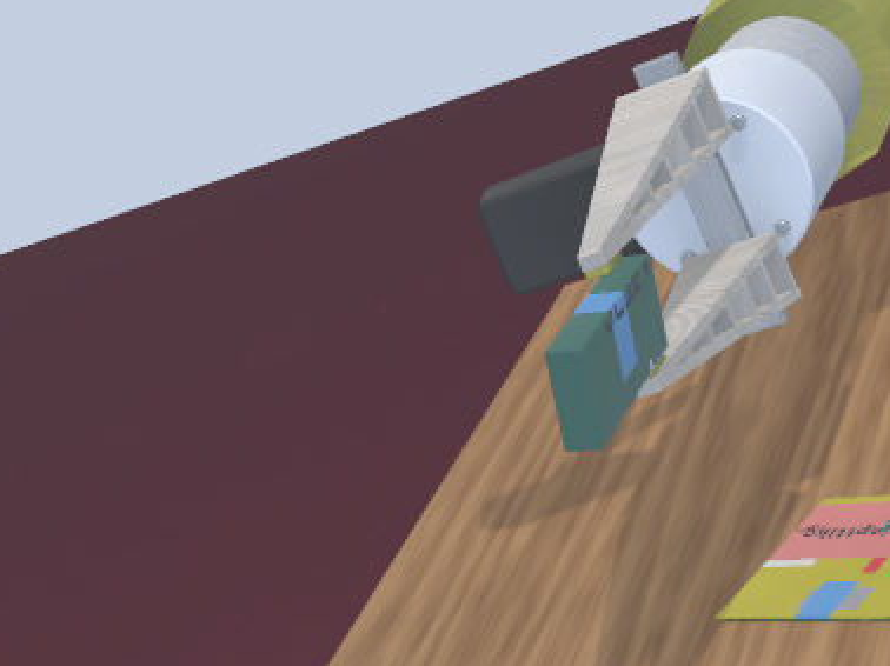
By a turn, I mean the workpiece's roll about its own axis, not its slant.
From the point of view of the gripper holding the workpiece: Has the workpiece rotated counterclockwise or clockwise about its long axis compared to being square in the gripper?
counterclockwise
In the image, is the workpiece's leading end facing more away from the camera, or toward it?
toward
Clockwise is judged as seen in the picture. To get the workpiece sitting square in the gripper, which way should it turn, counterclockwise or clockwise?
counterclockwise
